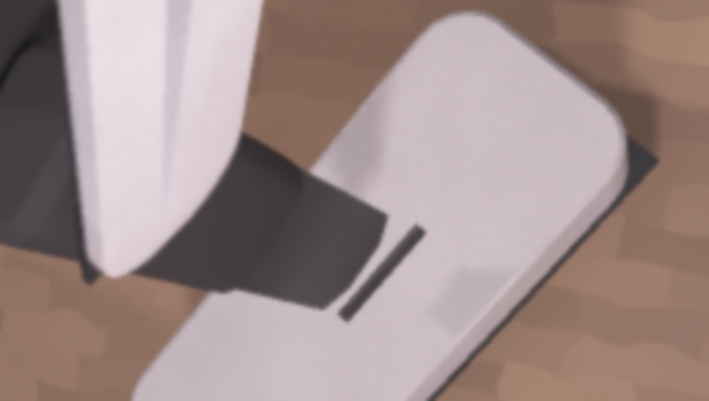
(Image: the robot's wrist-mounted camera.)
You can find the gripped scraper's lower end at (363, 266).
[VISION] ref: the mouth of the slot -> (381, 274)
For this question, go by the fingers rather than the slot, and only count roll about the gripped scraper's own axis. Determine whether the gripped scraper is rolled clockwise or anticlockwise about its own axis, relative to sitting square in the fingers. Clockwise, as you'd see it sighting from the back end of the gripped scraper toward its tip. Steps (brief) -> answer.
Across its tip, its midline runs from (348, 288) to (379, 243)
Square in the fingers, that would run from (346, 286) to (381, 245)
So it's rolled about 7° anticlockwise
Final answer: anticlockwise
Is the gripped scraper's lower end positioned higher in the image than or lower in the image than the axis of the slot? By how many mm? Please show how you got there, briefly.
Tip at (363, 266), slot at (381, 274)
Gap along the axis ≈ 6.9 mm
Pushed straight in, it lands at (370, 267)
Its miss has a component of 6.8 px toward the top of the picture
Scale that way ≈ 5.48 px/mm
Offset = 6.8 / 5.48 = 1.2 mm
Final answer: 1.2 mm higher
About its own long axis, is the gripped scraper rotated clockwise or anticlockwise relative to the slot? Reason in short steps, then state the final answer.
Across its tip, its midline runs from (348, 288) to (379, 243)
Matched to the slot, that would run from (346, 286) to (381, 245)
So it's rolled about 7° anticlockwise
Final answer: anticlockwise
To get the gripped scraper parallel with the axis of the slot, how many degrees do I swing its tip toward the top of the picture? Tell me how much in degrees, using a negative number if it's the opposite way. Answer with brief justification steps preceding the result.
Tip at (363, 266)
50 mm back along its center line: (286, 237)
If it were straight, that would be at (308, 254)
The difference has a component of 18.1 px toward the top of the picture
At about 6.7 px/mm, that's 18.1 / 6.7 = 2.7 mm
Its back end leans asin(2.7 / 50) = 3° that way, so its tip points toward the bottom of the picture
Final answer: 3
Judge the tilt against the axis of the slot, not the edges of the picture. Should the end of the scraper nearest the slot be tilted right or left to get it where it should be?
left
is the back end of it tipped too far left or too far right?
left
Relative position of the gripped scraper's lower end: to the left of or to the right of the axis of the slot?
left
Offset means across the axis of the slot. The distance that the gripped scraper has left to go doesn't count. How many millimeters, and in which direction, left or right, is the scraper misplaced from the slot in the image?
2.1 mm, left
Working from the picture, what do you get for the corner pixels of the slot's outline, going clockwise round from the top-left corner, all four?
(415, 222), (427, 232), (347, 323), (336, 314)
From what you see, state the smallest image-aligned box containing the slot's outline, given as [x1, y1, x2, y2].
[336, 222, 427, 323]
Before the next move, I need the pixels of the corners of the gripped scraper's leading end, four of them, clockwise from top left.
(378, 242), (380, 244), (349, 289), (347, 287)
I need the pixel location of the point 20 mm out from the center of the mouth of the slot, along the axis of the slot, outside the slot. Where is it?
(362, 270)
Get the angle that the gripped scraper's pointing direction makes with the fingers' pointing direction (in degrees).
27
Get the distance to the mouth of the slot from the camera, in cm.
29.2 cm
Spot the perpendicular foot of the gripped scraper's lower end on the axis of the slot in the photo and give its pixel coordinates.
(375, 272)
